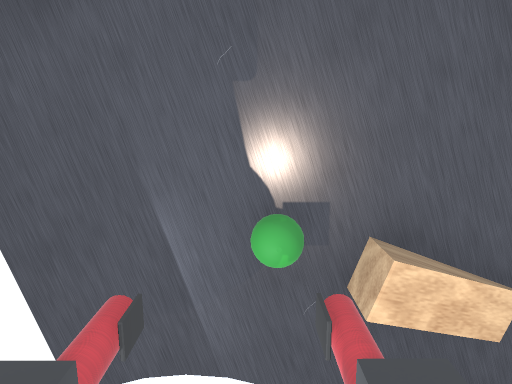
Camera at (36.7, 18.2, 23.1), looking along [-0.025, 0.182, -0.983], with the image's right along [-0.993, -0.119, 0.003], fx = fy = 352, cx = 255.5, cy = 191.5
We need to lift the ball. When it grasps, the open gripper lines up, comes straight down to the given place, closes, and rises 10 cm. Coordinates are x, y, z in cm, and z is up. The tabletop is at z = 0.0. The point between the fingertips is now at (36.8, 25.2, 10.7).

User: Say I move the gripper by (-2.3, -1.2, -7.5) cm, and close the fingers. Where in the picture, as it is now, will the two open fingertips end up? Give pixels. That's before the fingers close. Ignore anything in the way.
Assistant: (223, 230) and (336, 230)

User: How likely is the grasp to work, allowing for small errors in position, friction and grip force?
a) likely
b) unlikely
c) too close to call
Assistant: b

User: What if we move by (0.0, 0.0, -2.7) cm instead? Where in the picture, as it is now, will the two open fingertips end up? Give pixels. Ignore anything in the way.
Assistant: (161, 280) and (305, 279)
